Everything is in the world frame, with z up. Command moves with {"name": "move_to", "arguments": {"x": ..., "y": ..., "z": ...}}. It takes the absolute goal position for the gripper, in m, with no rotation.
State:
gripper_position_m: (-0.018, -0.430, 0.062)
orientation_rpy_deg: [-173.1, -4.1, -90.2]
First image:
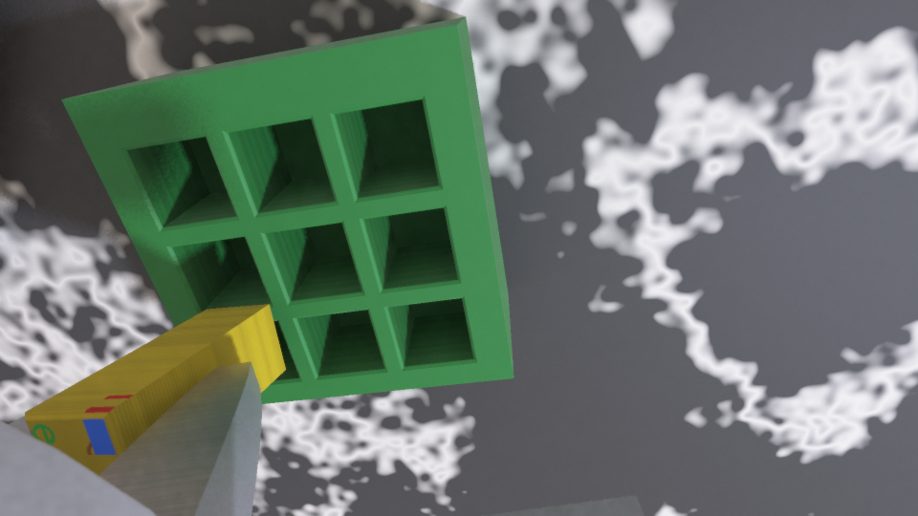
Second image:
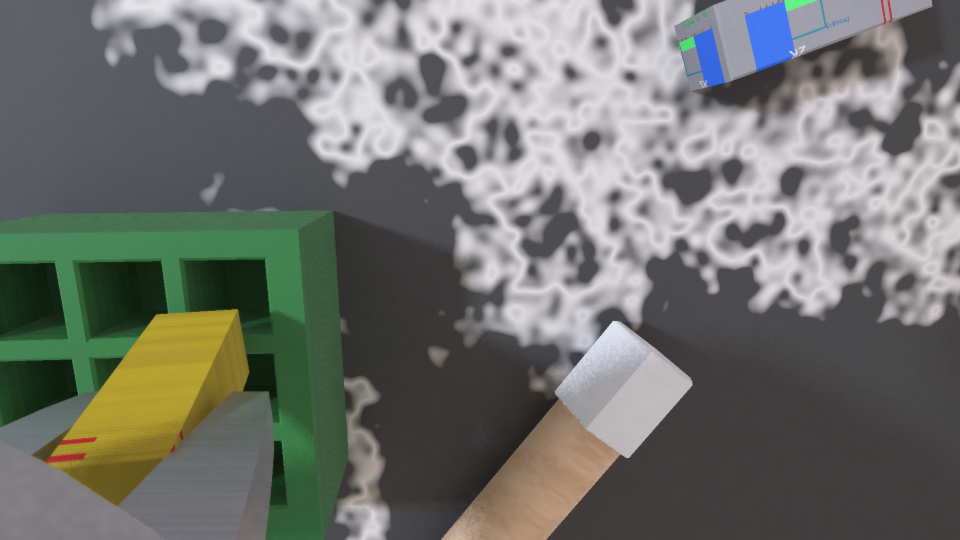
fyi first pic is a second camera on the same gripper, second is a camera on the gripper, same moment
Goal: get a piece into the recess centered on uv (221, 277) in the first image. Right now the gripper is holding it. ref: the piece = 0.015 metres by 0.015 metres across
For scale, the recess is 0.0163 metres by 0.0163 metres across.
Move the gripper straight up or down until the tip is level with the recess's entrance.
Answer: {"name": "move_to", "arguments": {"x": -0.018, "y": -0.430, "z": 0.057}}

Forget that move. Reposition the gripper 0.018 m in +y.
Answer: {"name": "move_to", "arguments": {"x": -0.018, "y": -0.412, "z": 0.062}}
